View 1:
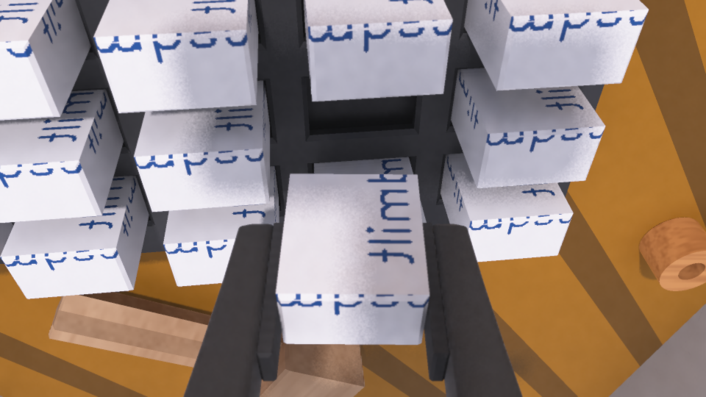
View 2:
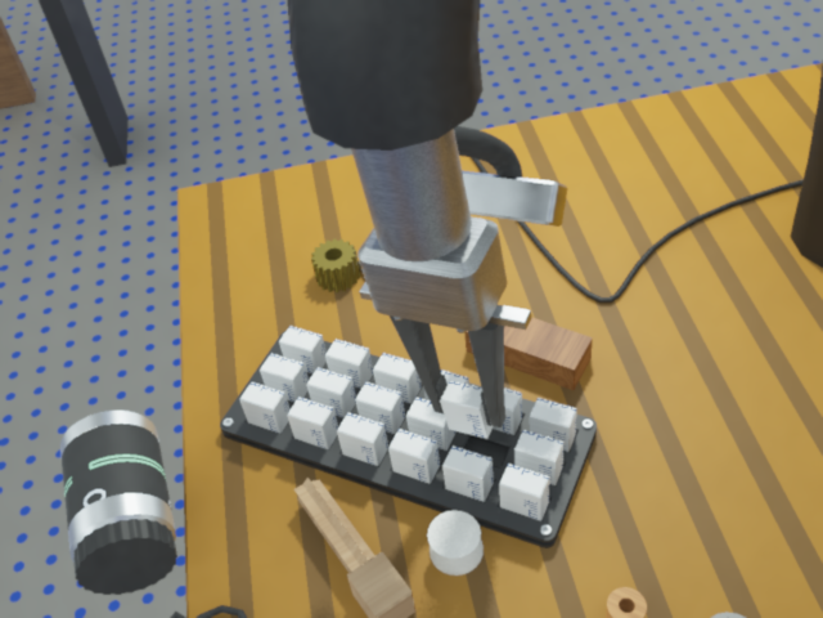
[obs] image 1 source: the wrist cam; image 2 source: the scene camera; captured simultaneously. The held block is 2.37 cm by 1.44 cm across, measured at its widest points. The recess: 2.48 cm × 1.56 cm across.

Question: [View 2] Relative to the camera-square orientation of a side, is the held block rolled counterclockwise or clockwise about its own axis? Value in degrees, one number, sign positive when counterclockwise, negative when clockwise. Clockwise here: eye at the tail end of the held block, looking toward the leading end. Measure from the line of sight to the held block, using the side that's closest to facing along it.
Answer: -35
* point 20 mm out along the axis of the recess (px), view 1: (374, 164)
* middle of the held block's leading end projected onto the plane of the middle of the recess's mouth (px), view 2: (475, 450)
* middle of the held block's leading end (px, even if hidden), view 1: (353, 198)
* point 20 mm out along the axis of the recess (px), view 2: (483, 430)
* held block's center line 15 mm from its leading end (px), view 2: (468, 408)

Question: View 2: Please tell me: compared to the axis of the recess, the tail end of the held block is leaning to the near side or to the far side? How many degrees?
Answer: far side, 1°

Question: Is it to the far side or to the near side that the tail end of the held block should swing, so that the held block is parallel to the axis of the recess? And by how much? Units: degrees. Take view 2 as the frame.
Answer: near side, 1°
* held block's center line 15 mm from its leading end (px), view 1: (353, 258)
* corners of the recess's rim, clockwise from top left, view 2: (470, 433), (509, 445), (499, 466), (460, 454)

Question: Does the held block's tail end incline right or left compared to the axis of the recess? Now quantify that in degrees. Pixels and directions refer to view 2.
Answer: left, 7°
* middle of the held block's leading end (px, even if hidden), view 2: (473, 424)
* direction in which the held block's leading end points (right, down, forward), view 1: [0.01, -0.72, 0.70]
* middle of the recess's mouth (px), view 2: (484, 449)
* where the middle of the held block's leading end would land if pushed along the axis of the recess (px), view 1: (341, 118)
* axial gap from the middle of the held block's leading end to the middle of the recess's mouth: 26.7 mm

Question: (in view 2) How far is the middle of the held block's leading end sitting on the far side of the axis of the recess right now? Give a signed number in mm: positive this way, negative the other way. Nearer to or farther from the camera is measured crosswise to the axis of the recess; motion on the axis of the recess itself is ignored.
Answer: -0.2
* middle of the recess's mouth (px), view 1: (363, 107)

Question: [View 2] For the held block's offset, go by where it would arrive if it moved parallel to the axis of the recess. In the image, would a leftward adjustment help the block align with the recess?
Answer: No

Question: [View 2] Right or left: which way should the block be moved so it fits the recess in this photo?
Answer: right
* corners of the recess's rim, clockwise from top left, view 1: (306, 80), (420, 74), (414, 131), (310, 138)
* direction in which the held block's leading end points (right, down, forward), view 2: [0.21, 0.67, 0.71]

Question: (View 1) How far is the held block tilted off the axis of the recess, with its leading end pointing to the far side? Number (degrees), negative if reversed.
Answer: -1
